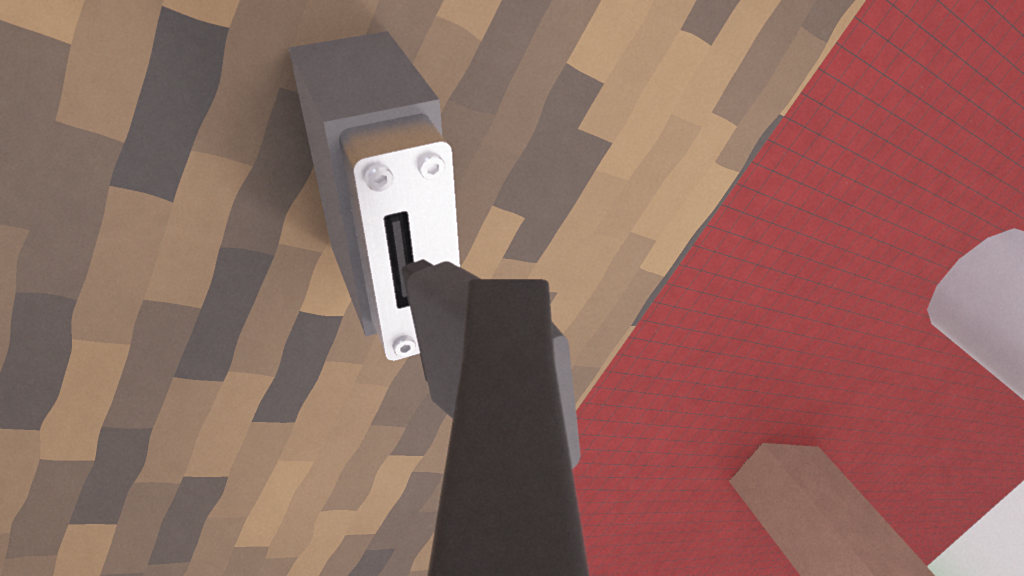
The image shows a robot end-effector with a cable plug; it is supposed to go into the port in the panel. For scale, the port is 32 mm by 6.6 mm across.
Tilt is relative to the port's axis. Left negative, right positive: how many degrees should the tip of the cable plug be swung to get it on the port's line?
17°

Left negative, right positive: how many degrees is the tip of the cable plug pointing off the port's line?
-17°

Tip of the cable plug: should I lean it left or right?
Right.

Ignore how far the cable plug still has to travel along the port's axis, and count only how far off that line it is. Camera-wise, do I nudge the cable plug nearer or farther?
farther

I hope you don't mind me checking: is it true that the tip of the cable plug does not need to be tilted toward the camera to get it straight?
No

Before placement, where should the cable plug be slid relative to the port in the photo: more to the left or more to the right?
It should be slid more to the right.
